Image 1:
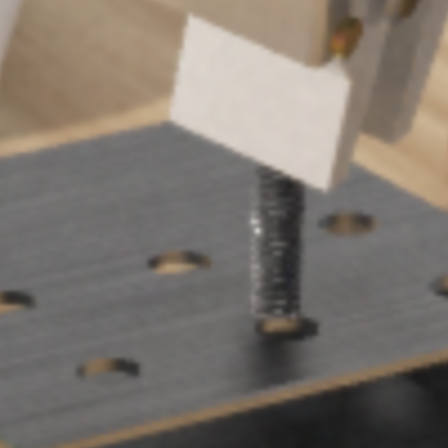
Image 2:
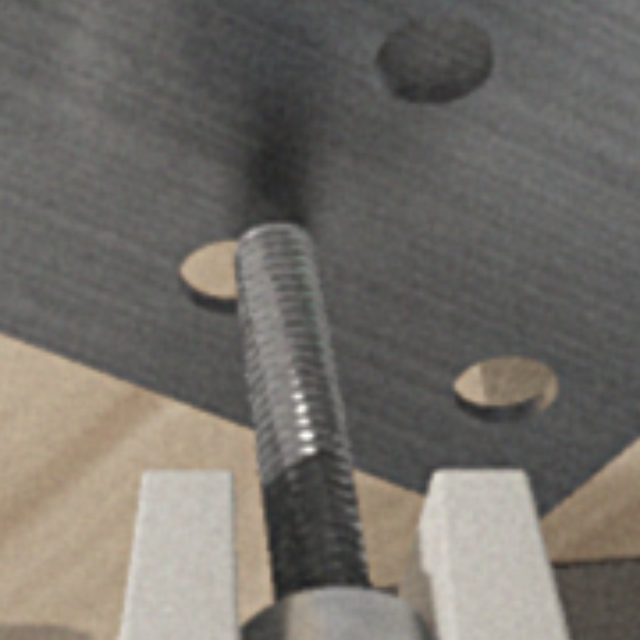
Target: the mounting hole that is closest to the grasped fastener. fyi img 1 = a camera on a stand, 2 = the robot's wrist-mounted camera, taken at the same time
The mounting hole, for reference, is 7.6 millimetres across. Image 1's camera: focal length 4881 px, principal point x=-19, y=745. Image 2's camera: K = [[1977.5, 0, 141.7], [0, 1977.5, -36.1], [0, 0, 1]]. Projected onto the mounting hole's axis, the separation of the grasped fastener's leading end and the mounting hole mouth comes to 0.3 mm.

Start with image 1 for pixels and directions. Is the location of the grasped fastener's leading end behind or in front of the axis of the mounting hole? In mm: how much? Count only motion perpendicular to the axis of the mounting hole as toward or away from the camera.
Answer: 3.9 mm behind
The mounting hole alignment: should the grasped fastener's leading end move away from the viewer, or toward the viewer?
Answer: Toward
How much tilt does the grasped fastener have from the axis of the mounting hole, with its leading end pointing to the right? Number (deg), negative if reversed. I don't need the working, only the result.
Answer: -1
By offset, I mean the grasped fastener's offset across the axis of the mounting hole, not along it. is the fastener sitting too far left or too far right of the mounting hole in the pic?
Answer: too far left
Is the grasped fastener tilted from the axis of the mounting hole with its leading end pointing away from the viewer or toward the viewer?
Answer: Toward
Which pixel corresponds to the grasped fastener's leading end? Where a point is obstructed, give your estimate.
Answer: x=274, y=312
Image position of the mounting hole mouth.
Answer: x=288, y=328
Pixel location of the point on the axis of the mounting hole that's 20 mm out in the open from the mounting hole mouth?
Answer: x=290, y=162
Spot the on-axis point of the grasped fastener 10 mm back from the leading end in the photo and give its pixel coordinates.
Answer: x=277, y=229
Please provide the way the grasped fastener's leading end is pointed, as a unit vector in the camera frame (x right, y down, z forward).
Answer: [-0.01, 0.91, 0.42]
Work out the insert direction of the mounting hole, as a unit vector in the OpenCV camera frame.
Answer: [0.02, 0.89, 0.46]
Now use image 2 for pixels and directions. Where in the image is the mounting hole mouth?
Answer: x=233, y=278
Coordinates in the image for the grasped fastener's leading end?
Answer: x=275, y=250
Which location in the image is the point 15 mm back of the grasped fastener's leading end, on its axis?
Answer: x=299, y=429
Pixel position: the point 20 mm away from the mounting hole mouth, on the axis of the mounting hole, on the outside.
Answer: x=245, y=523
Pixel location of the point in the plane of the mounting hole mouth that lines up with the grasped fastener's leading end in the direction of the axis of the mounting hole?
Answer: x=274, y=247
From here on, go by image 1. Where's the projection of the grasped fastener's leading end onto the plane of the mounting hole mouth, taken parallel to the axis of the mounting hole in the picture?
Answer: x=274, y=315
